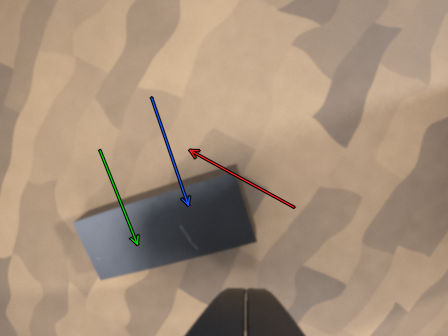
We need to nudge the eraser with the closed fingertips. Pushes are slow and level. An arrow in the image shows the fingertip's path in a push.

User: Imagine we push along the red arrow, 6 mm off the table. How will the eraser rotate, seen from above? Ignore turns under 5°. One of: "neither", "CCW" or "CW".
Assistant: CCW
